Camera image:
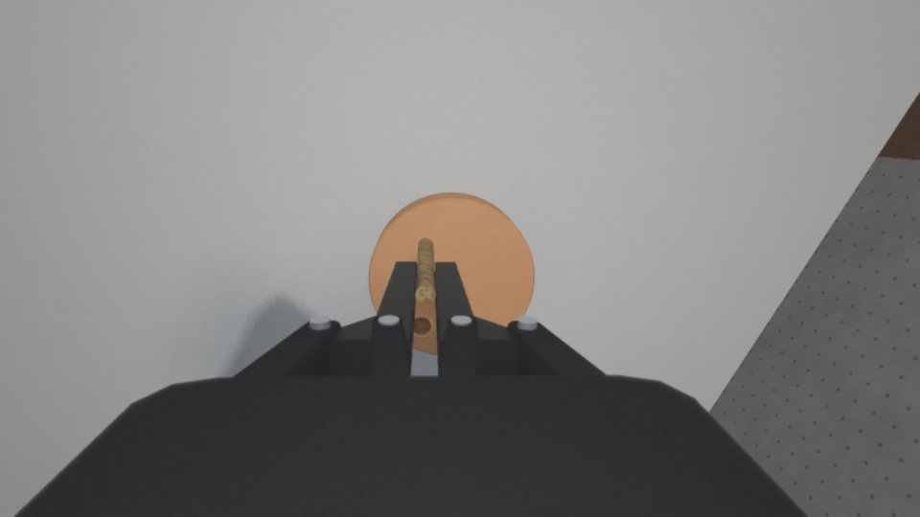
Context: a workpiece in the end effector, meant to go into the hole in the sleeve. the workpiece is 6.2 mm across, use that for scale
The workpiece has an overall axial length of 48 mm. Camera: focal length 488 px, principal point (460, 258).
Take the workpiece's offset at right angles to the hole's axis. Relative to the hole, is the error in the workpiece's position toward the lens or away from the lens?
Toward the lens
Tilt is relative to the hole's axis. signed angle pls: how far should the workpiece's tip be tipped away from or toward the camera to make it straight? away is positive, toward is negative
+4°
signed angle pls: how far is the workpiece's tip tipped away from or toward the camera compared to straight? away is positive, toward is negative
-4°
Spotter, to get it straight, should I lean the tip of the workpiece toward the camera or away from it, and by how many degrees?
Away from the camera, 4°
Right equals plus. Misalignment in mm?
1 mm
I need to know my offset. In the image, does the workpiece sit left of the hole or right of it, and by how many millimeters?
Right of it, 1 mm
